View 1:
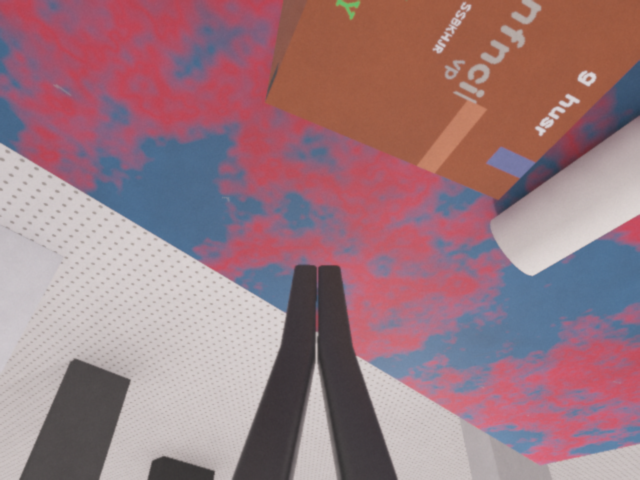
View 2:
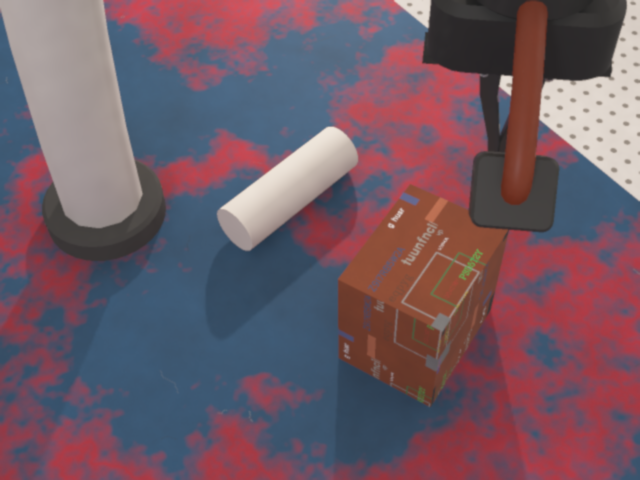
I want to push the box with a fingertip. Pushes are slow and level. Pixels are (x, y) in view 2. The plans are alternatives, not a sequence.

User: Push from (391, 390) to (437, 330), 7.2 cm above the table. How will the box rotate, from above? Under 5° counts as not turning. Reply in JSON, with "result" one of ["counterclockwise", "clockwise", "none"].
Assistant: {"result": "counterclockwise"}

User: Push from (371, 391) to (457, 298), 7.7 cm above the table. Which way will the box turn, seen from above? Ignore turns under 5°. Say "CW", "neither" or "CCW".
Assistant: CCW

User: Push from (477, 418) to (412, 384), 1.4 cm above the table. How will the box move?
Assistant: It slides, and turns clockwise by about 25° (seen from above).

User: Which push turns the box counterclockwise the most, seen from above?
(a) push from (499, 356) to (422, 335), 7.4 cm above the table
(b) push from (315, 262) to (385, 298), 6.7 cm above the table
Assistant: (b)
